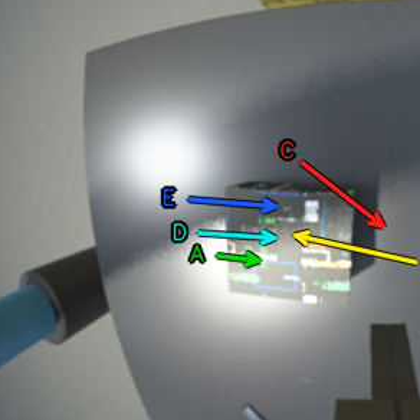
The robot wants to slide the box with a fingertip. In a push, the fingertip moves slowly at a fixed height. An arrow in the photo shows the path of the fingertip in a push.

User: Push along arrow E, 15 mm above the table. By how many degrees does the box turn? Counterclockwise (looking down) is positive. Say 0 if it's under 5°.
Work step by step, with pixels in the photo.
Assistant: The push goes from (189, 199) to (275, 206).
In the photo, it goes mostly right.
The center of mass is at (293, 238).
The push's line passes above the center of mass.
Pushing right, above the center of mass, turns it clockwise.
Answer: -14
